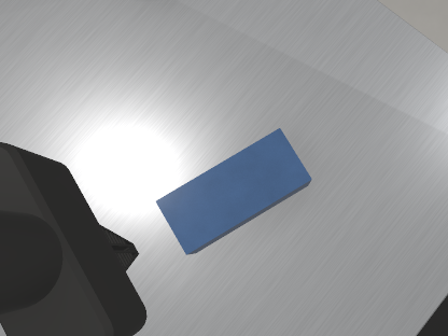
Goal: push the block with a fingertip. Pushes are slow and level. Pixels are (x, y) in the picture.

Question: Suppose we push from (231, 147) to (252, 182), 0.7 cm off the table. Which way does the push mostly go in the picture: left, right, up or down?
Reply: down

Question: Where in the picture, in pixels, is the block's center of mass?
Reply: (236, 193)

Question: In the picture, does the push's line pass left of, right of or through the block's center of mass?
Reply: Right of it

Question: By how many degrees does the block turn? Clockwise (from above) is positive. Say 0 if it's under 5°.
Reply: 25
